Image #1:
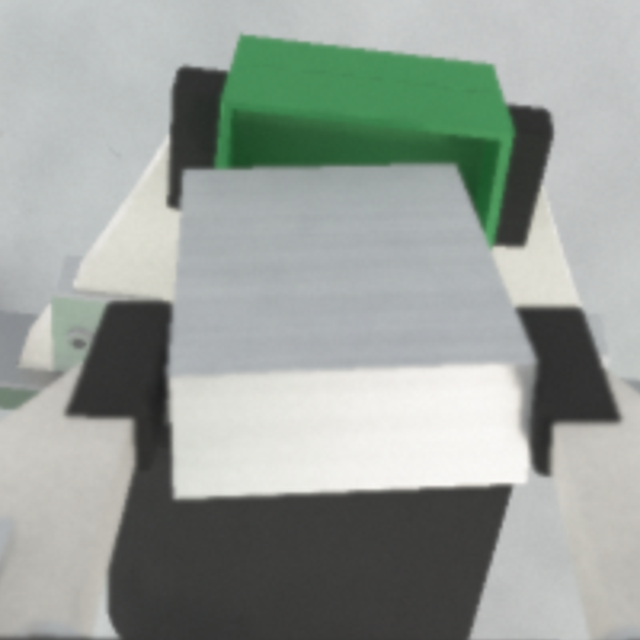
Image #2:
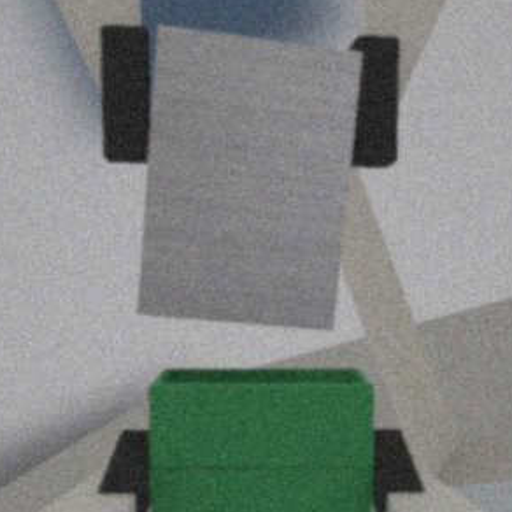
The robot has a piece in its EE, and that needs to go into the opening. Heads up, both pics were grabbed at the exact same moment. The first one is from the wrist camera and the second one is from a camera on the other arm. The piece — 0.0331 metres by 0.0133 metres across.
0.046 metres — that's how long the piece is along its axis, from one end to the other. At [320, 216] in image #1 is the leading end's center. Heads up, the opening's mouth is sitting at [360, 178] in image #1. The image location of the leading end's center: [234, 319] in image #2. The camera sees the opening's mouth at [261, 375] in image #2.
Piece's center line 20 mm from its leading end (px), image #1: [332, 293]
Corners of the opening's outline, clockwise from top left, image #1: [232, 109], [501, 140], [482, 245], [222, 215]
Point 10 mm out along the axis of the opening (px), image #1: [360, 210]
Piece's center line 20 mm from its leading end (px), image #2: [244, 204]
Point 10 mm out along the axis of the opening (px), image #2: [261, 320]
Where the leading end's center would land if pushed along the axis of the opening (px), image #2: [234, 376]
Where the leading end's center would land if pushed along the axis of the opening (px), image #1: [322, 182]
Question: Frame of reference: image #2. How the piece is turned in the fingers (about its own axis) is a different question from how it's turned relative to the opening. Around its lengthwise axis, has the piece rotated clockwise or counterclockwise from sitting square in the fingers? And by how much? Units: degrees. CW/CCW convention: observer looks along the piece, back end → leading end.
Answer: 0.0°
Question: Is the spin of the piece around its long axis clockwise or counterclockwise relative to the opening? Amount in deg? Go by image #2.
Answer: 6.3° counterclockwise
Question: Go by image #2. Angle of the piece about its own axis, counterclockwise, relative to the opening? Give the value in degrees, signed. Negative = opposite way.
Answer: 6.3
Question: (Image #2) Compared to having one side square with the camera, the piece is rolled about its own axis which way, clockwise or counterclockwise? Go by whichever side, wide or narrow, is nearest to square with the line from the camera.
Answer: Counterclockwise
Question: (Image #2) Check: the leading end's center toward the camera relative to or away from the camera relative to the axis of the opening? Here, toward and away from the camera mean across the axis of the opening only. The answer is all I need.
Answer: Toward
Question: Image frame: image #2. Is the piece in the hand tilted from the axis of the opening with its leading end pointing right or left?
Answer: Left
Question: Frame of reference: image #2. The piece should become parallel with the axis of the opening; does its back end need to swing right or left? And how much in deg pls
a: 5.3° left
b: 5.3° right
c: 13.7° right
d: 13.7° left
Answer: a
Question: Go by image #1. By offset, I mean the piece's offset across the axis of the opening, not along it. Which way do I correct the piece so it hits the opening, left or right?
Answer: right
